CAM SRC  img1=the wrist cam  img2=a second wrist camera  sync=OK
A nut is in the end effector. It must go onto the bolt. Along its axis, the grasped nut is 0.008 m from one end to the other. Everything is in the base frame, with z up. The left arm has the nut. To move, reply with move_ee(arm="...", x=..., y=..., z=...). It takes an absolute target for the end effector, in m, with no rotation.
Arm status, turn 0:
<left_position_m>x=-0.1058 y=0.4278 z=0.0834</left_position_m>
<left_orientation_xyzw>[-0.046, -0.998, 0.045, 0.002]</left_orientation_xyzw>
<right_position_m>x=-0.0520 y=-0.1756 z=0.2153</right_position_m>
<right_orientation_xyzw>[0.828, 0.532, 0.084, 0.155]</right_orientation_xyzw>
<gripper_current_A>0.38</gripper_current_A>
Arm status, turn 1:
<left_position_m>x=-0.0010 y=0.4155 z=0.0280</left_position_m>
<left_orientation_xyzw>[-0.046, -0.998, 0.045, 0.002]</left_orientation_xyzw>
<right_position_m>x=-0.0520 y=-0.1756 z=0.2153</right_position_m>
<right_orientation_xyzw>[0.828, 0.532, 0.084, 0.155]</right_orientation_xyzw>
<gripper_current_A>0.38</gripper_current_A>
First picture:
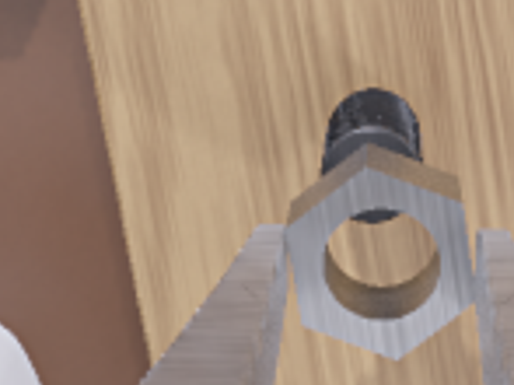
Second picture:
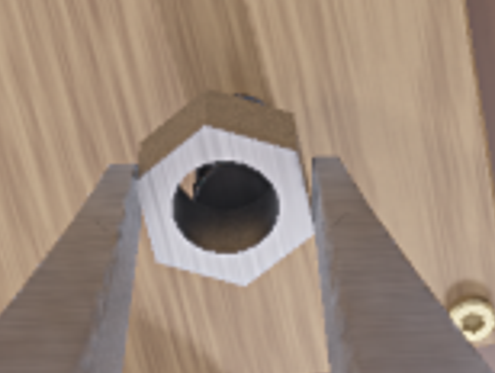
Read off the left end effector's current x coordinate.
-0.0010 m
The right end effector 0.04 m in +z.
move_ee(arm="right", x=-0.0520, y=-0.1756, z=0.2553)
